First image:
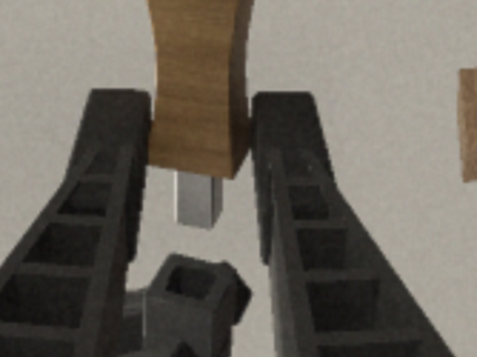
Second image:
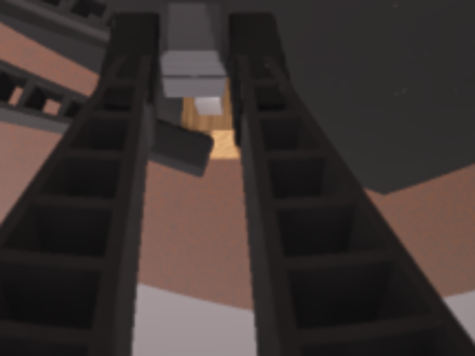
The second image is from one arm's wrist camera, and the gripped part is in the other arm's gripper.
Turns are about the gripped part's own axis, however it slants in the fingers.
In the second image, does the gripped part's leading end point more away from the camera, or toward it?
toward
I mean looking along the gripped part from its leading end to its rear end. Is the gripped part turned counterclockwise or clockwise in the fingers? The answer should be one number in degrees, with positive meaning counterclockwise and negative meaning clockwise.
17
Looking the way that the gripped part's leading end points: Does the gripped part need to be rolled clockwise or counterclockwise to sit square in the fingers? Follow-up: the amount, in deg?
counterclockwise, 17°
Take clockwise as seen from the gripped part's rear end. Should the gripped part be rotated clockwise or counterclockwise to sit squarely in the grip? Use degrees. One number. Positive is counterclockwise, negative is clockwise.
17
